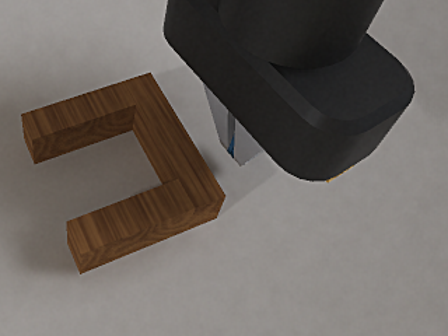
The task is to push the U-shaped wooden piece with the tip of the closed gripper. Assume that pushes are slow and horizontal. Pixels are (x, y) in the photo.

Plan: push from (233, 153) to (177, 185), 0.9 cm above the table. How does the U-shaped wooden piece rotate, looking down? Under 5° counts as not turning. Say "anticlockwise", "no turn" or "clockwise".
clockwise

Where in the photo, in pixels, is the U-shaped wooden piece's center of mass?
(130, 161)
